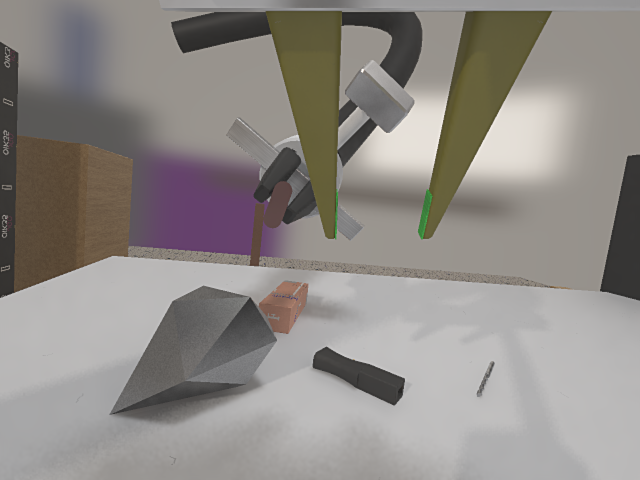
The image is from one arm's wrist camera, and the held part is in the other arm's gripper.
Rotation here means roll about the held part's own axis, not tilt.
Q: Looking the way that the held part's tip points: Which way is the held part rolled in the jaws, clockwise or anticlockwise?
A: clockwise
